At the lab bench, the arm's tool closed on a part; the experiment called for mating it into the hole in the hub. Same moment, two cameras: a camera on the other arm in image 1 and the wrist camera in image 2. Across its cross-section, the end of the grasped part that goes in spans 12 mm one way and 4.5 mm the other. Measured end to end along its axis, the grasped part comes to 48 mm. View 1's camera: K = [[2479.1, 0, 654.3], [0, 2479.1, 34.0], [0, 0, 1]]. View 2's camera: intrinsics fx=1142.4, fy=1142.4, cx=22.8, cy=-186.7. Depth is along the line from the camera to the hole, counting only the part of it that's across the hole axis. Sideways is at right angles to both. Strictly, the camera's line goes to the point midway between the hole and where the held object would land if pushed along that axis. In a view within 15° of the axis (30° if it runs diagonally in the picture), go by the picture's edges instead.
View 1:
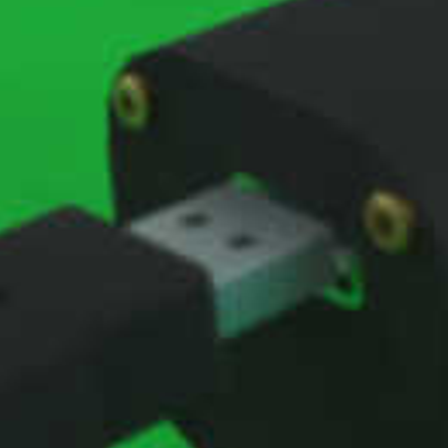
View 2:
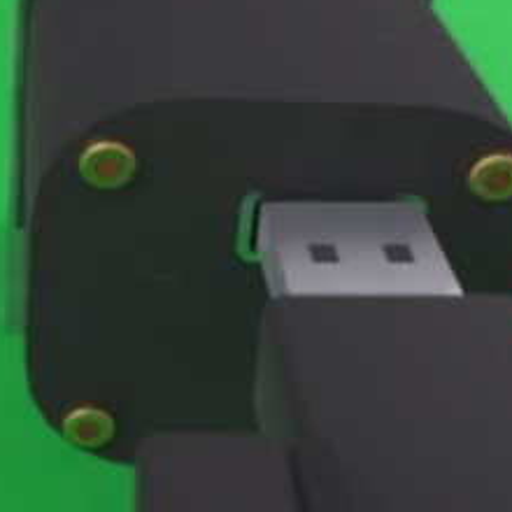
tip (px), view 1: (284, 231)
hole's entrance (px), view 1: (296, 240)
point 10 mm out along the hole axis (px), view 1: (185, 290)
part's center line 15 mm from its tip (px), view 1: (113, 310)
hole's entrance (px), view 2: (330, 228)
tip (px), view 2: (337, 224)
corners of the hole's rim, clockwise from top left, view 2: (254, 199), (415, 204), (405, 256), (247, 251)
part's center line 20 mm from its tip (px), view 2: (423, 453)
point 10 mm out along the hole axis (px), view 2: (367, 326)
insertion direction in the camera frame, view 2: [0.00, -0.34, 0.94]
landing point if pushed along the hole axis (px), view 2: (333, 215)
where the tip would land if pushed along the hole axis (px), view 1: (295, 226)

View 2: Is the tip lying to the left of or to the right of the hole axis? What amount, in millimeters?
right, 1 mm

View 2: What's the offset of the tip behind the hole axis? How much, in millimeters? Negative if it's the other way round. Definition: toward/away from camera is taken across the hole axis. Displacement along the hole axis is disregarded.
-1

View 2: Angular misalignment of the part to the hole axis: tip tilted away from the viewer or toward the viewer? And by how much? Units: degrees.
toward, 1°

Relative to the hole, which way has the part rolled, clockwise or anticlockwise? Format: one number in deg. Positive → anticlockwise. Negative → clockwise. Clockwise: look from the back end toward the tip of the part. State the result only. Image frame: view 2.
+2

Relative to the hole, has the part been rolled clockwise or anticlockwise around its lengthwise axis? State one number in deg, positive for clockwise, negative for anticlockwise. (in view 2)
-2

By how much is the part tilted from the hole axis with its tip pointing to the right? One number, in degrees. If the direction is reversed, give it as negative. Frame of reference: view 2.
0

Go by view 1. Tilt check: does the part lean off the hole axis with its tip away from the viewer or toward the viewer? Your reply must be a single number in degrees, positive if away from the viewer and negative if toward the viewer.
0
